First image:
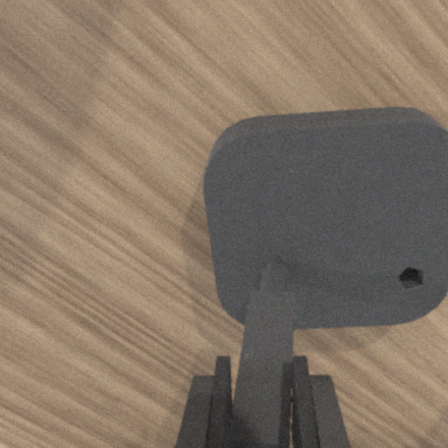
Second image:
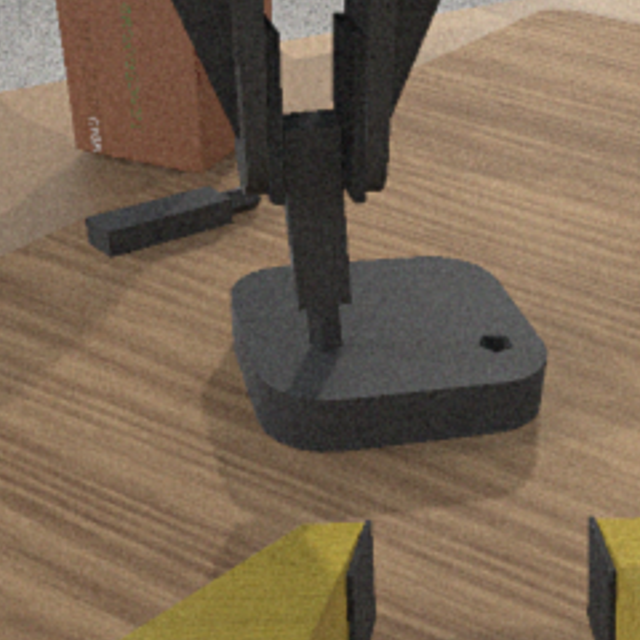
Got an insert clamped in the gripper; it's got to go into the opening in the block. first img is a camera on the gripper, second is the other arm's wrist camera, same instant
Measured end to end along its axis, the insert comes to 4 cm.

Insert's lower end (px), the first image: (275, 270)
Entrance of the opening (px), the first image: (411, 279)
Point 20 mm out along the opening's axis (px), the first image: (443, 346)
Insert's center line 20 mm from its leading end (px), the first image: (268, 343)
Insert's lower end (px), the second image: (327, 342)
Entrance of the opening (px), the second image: (495, 342)
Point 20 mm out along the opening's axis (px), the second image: (506, 237)
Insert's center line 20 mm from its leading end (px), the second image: (317, 240)
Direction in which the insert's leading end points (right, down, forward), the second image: [-0.02, 0.69, 0.72]
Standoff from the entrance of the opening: 0 mm
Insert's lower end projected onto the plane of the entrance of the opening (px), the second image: (327, 345)
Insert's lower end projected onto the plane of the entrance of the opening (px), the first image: (275, 269)
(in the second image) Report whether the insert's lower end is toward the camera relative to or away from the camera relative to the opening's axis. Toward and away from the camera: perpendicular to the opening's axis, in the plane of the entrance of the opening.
Toward
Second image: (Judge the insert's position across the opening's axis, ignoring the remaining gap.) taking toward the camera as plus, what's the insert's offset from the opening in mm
+5 mm
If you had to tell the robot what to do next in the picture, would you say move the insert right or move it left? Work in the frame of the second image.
I'd say move it right.
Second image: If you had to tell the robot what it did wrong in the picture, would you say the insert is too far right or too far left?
I'd say it's too far left.
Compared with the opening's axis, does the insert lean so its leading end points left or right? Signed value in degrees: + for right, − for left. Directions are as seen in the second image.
4
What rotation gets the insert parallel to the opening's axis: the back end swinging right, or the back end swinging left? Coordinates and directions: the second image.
Right
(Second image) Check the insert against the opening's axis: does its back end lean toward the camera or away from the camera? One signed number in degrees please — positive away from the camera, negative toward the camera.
-7
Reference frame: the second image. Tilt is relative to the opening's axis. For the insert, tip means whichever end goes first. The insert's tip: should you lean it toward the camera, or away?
toward
